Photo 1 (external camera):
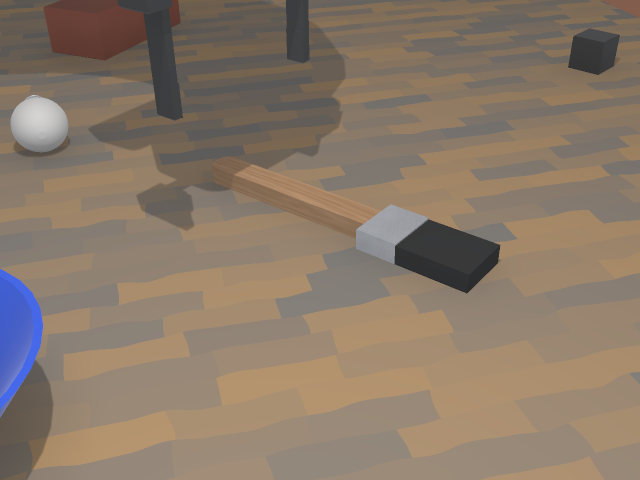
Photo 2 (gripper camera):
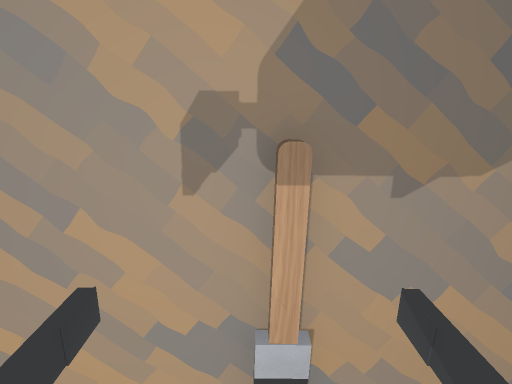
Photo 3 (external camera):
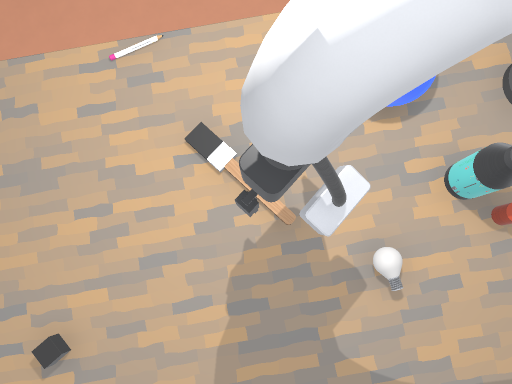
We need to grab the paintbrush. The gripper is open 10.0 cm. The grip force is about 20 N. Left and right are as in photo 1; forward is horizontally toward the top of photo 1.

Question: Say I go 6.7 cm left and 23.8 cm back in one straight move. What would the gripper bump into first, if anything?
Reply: Nothing
